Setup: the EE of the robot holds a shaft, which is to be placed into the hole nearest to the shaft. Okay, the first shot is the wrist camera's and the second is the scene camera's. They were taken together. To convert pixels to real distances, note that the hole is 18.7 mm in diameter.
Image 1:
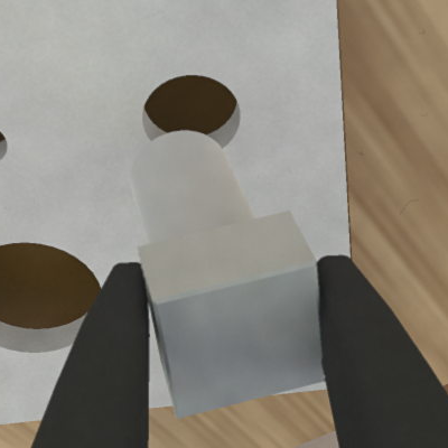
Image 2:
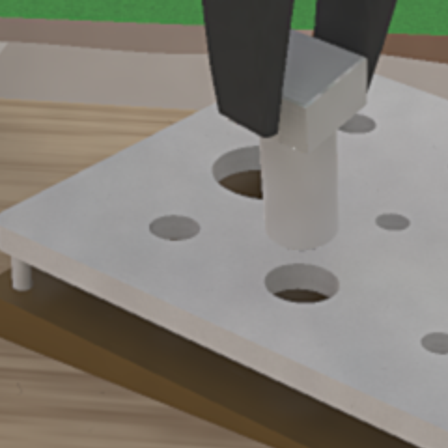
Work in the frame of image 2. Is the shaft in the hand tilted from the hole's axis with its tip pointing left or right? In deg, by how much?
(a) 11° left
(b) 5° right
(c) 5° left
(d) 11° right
b

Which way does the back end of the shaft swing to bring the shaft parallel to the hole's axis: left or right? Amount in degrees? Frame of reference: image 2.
5° right
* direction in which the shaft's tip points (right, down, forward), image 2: [0.00, 0.68, 0.73]
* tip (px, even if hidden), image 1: (177, 169)

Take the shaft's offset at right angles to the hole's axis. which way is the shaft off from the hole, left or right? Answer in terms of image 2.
left
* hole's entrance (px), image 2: (302, 283)
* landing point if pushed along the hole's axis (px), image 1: (176, 133)
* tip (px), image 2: (302, 230)
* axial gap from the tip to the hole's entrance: 12 mm

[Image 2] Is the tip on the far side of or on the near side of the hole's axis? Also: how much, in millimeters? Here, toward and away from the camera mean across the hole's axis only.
4 mm to the far side

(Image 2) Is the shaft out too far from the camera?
Yes
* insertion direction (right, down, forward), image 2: [-0.08, 0.79, 0.61]
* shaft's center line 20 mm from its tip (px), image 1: (201, 232)
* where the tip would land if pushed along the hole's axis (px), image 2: (300, 273)

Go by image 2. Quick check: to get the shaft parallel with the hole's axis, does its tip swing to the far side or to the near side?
near side

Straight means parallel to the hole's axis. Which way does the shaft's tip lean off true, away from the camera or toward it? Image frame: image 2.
Away
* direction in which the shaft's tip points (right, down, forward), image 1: [-0.19, -0.50, 0.85]
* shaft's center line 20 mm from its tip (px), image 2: (299, 164)
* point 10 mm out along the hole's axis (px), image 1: (193, 147)
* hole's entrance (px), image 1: (191, 117)
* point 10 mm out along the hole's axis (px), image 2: (304, 247)
